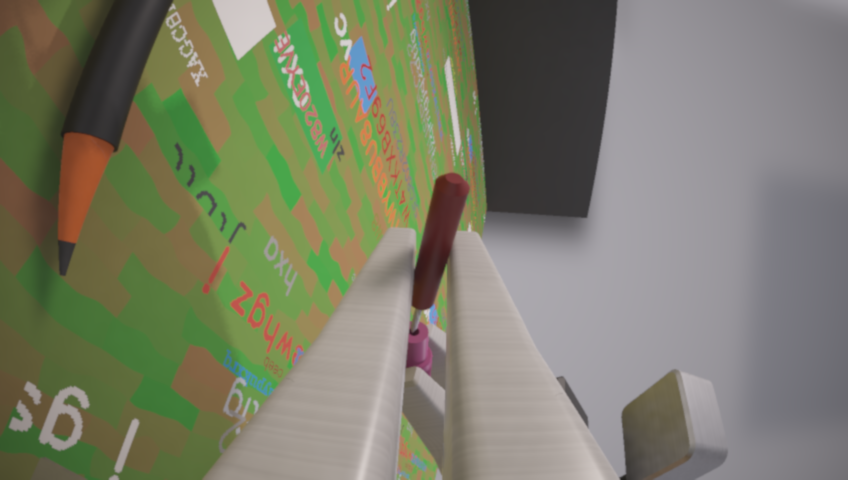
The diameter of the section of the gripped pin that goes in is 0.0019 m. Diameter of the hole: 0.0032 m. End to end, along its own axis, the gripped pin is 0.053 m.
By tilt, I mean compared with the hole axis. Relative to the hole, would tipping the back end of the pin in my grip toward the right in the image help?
No

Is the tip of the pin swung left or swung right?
It's swung left.

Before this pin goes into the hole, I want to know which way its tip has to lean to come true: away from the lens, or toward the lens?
Toward the lens

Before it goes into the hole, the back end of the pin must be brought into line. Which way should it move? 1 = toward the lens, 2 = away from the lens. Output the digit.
2

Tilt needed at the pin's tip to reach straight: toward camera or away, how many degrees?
Toward, 9°

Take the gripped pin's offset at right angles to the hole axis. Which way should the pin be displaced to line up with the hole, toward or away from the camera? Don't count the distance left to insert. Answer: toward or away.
away
